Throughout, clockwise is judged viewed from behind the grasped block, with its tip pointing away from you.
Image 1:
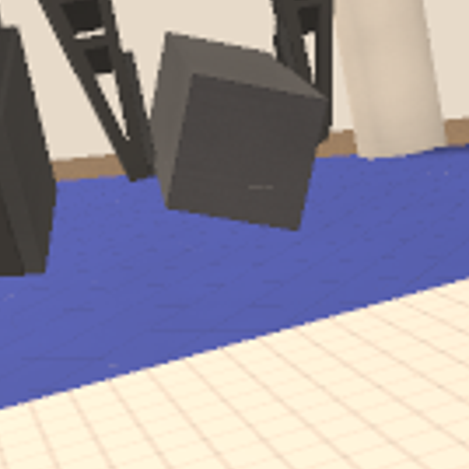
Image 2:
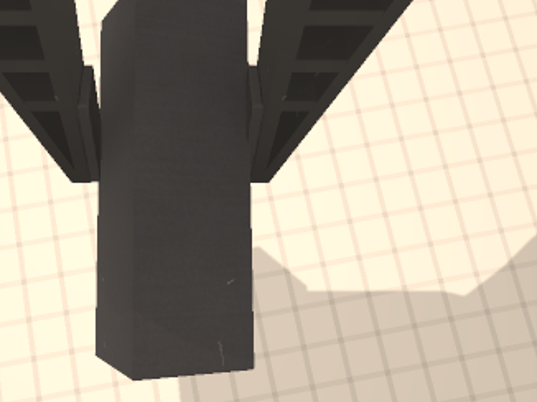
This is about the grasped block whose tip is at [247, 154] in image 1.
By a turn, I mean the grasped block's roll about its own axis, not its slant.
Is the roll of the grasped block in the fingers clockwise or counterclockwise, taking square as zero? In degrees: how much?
Counterclockwise, 22°
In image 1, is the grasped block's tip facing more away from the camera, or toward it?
Toward
